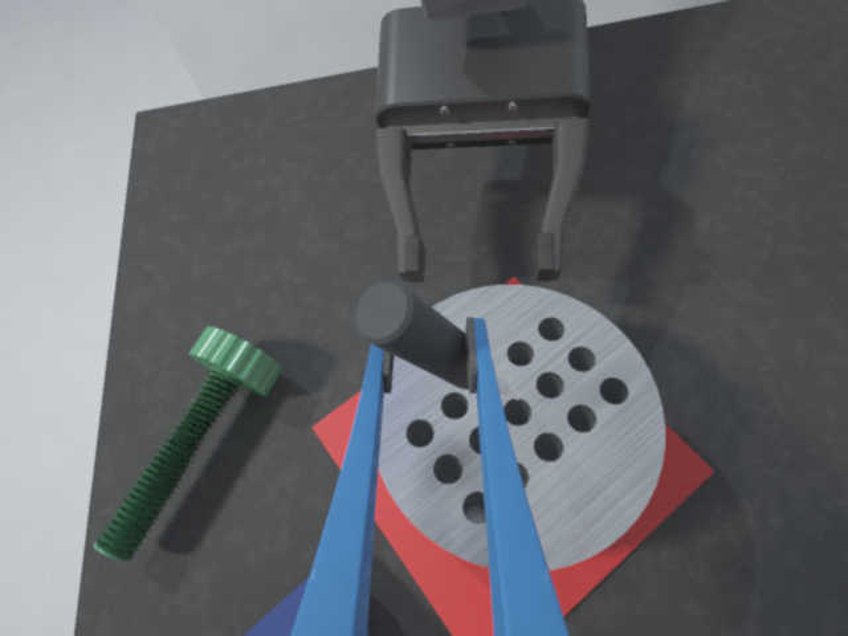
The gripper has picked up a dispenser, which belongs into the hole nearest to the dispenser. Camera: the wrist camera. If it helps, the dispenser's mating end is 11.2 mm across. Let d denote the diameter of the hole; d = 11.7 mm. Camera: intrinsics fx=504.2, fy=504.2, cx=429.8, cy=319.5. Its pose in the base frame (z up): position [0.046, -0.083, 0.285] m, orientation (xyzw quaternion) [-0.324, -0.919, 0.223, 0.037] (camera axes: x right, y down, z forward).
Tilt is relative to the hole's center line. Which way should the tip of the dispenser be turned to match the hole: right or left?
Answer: Left

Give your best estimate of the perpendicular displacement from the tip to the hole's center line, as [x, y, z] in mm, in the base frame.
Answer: [1.8, 2.9, 0.0]

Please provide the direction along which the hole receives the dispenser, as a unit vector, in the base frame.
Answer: [0.00, 0.00, -1.00]

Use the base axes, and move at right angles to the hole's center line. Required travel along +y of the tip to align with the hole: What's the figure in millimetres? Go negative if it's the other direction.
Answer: +2.9

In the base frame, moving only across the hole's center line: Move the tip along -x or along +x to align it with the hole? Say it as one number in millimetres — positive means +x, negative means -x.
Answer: +1.8

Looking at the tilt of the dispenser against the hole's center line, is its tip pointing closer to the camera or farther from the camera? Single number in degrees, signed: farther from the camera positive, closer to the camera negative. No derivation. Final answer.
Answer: +13

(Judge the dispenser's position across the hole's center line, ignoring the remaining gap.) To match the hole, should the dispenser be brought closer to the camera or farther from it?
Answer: Closer

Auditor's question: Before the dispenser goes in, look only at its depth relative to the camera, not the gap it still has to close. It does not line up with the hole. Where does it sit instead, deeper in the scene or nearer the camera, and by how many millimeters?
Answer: Deeper in the scene, 3.1 mm
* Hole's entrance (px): (517, 411)
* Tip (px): (517, 396)
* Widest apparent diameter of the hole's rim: 29 px
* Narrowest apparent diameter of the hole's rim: 27 px
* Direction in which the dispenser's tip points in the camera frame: [0.42, 0.30, 0.85]
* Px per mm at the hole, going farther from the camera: 2.4
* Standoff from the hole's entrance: 9.5 mm
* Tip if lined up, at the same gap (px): (519, 405)
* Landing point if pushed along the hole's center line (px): (515, 403)
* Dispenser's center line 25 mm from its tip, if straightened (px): (523, 375)
